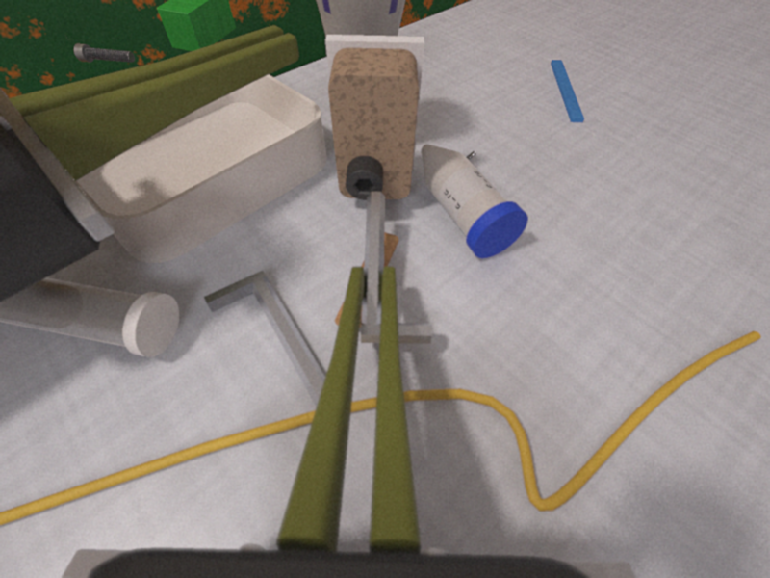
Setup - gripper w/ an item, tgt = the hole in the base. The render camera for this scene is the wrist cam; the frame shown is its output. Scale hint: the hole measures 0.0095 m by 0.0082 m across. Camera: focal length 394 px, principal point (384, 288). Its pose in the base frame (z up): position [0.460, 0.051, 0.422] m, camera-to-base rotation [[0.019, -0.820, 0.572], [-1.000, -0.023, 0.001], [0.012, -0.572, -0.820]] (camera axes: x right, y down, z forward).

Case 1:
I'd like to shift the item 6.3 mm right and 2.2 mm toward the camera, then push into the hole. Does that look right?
No. That move goes the wrong way. Tilt the item's rear end 11 degrees toward the camera, pivoting on its tip. Move the item 6.3 mm left and 2.2 mm toward the camera. Then push it straight in.
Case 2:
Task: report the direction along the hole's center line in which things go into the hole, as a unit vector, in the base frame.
[1.00, 0.00, 0.00]
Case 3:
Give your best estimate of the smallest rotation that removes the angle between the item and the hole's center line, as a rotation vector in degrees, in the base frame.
[0, 11, 0]
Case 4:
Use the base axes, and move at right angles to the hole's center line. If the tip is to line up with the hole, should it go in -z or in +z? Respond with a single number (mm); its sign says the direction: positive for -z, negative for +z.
-2.6
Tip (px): (376, 195)
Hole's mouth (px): (364, 186)
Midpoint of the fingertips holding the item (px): (373, 274)
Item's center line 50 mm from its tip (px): (373, 285)
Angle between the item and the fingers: 30 degrees
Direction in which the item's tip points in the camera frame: [0.02, -0.91, 0.41]
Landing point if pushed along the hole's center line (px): (376, 190)
